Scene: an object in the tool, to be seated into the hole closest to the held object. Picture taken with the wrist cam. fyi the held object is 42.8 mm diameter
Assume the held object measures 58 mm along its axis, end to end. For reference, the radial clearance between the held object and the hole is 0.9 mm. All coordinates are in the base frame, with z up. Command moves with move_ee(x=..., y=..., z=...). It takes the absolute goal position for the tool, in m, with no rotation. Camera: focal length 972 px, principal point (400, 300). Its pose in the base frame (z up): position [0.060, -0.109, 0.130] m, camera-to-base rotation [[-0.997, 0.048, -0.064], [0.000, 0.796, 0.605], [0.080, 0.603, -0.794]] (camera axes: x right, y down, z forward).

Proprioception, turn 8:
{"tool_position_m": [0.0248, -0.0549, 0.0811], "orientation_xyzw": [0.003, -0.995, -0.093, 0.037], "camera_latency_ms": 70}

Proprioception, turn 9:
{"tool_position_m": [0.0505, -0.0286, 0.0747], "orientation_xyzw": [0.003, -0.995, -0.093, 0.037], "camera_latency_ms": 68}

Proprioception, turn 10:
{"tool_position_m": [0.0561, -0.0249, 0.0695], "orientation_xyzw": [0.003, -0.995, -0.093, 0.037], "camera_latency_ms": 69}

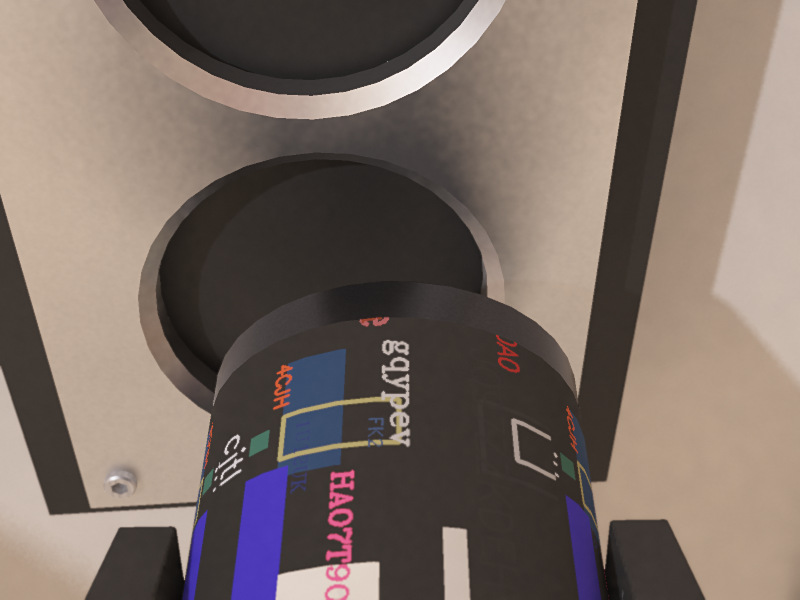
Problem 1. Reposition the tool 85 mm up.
move_ee(x=0.0561, y=-0.0249, z=0.1545)
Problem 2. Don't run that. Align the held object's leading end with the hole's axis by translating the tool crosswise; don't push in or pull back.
move_ee(x=0.0645, y=-0.0249, z=0.0695)
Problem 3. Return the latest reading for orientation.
[0.003, -0.995, -0.093, 0.037]
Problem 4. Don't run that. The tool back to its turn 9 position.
move_ee(x=0.0505, y=-0.0286, z=0.0747)
